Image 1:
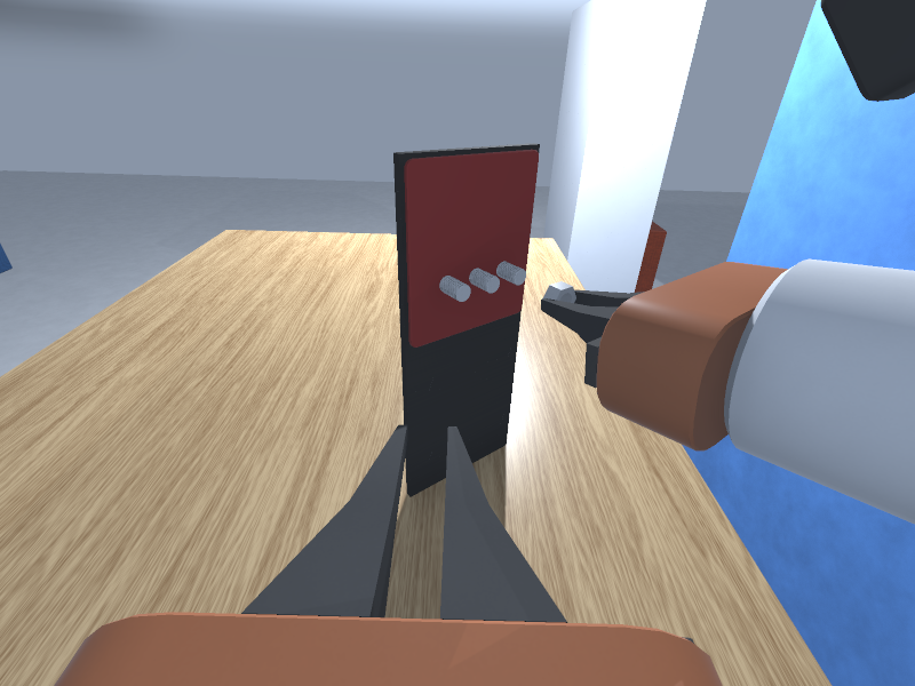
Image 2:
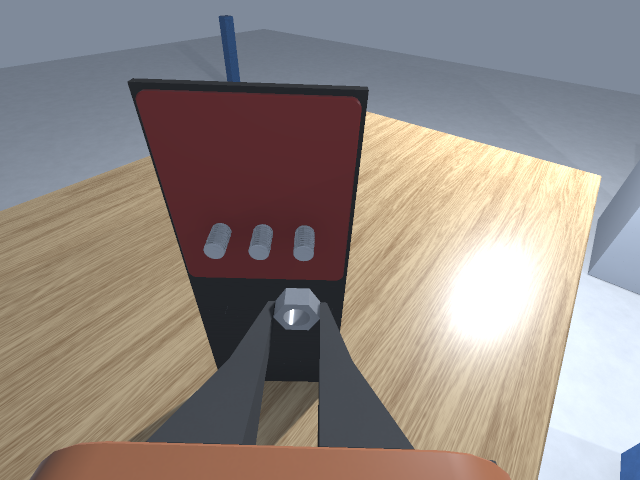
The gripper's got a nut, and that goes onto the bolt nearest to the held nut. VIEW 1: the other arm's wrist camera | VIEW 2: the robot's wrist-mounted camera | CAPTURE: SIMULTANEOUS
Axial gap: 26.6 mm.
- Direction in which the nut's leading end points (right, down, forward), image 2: [0.01, -0.64, 0.77]
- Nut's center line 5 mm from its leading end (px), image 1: (560, 299)
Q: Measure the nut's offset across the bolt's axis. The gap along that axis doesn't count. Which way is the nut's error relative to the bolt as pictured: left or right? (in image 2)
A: Left
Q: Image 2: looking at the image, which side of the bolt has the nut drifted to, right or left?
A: left
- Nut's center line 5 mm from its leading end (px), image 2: (297, 310)
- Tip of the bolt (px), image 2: (303, 254)
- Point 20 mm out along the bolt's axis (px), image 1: (546, 289)
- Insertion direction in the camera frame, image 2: [0.00, -0.64, 0.77]
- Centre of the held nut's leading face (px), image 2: (298, 300)
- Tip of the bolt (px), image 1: (520, 277)
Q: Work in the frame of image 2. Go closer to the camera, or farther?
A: Closer.
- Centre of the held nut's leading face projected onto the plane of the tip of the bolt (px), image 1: (519, 280)
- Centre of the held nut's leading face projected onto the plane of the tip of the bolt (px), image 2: (301, 256)
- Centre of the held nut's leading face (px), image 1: (553, 296)
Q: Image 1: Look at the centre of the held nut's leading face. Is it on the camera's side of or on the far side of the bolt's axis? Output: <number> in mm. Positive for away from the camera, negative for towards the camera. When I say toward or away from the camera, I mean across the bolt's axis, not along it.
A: -0.2
